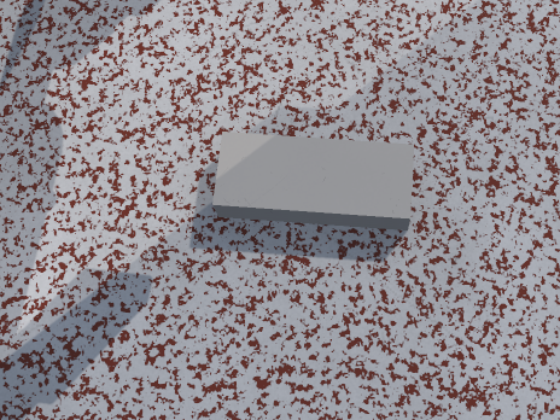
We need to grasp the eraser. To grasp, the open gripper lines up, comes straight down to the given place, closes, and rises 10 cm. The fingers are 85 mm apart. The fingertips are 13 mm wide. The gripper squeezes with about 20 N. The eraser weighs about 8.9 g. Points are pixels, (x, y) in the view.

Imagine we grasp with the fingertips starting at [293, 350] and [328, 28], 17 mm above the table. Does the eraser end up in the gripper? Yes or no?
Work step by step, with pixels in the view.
Way in: clear.
Between the pads: nothing. They close 6 mm short of it.
Answer: No
